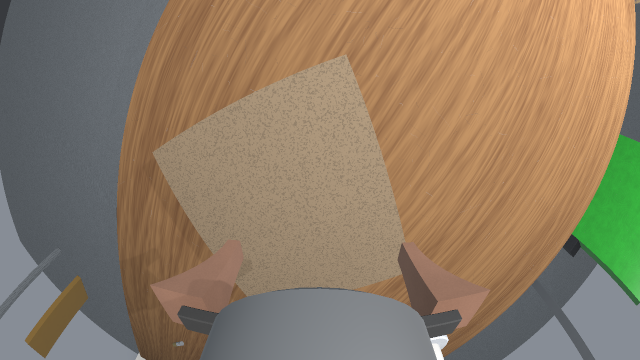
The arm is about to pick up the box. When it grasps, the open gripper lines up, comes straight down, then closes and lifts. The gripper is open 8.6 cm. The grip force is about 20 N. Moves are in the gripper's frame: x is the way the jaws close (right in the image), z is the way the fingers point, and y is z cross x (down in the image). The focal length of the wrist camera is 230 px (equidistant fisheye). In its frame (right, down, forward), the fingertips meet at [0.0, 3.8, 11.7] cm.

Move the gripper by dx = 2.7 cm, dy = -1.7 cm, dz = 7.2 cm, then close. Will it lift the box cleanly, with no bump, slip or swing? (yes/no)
no

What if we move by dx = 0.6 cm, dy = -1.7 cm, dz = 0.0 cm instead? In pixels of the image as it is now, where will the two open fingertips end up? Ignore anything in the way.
[247, 223] and [415, 224]

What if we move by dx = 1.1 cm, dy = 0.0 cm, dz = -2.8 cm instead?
[247, 288] and [435, 285]

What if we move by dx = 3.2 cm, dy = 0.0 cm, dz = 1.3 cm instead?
[301, 237] and [440, 234]

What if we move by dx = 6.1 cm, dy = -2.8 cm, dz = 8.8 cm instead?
[344, 155] and [438, 158]
